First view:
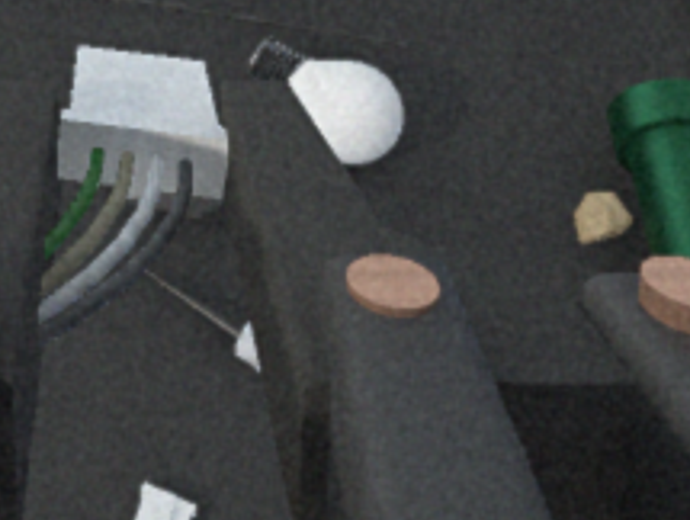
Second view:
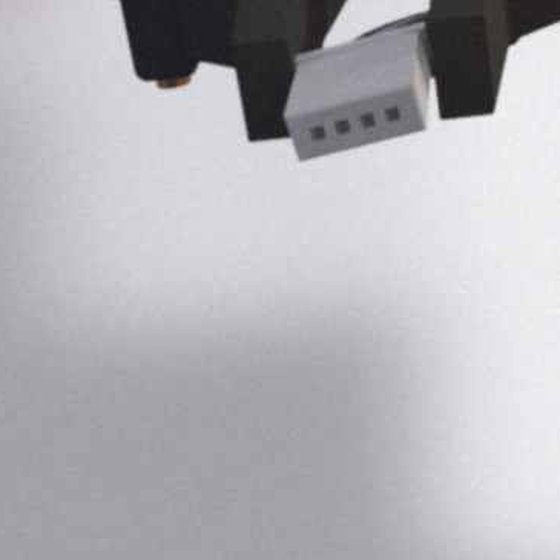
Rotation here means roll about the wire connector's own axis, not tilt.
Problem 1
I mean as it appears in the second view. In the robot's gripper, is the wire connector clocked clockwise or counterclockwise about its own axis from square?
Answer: Counterclockwise
